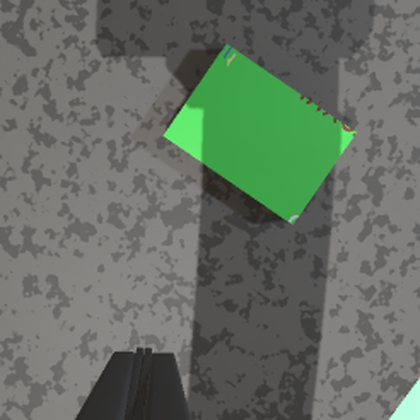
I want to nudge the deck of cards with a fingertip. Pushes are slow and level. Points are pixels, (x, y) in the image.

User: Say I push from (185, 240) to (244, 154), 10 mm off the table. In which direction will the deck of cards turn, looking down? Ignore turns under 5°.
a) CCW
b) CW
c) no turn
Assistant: c
